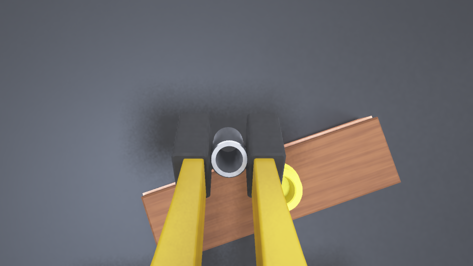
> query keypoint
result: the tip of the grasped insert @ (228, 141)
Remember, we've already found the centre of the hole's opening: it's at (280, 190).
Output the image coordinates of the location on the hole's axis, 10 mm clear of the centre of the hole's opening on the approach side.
(286, 194)

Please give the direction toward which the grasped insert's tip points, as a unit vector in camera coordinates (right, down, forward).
[-0.04, -0.15, 0.99]

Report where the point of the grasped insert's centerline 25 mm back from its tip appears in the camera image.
(229, 158)

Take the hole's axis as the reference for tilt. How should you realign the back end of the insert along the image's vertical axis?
Tilt it up

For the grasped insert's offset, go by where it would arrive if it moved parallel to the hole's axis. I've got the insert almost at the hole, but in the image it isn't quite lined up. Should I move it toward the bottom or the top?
bottom

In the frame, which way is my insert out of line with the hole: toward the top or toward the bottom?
top

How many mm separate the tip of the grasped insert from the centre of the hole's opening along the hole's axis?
Unclear from nearly end-on: roughly 0 to 10 mm. A look from the side would help.

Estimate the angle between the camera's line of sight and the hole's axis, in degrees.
11°

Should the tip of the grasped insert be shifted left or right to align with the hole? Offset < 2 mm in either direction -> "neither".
right

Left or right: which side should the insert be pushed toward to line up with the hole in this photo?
right

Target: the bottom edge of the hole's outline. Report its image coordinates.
(281, 204)

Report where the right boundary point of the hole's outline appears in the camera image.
(295, 190)

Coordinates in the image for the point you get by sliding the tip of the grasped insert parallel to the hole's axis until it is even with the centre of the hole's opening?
(228, 142)
